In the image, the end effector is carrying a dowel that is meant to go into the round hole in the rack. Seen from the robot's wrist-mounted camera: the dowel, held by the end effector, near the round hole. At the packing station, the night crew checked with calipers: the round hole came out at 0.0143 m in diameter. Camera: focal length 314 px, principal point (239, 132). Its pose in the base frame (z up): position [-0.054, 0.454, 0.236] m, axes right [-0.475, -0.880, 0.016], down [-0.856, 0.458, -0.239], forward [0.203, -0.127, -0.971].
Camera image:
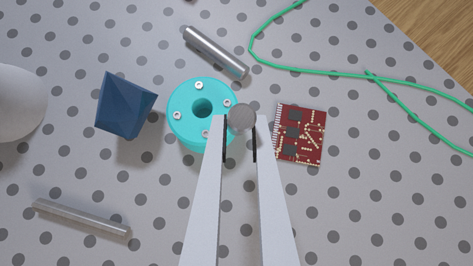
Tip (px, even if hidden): (237, 125)
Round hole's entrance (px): (202, 108)
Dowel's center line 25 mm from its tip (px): (238, 122)
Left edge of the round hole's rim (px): (191, 109)
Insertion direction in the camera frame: [-0.02, 0.24, 0.97]
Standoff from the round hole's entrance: 15 mm
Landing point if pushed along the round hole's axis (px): (236, 131)

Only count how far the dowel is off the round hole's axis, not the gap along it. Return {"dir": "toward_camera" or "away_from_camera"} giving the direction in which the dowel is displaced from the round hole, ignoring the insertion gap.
{"dir": "toward_camera"}

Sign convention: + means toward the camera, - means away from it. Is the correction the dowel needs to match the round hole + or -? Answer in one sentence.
The correction is -.

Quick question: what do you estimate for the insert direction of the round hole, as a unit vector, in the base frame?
[0.00, 0.00, -1.00]

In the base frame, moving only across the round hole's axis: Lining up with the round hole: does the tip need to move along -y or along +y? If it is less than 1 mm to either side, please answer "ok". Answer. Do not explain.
+y

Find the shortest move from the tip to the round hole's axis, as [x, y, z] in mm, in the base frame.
[25.8, 13.2, 0.0]

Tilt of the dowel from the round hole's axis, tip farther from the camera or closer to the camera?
Farther

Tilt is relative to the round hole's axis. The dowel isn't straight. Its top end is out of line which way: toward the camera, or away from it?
toward
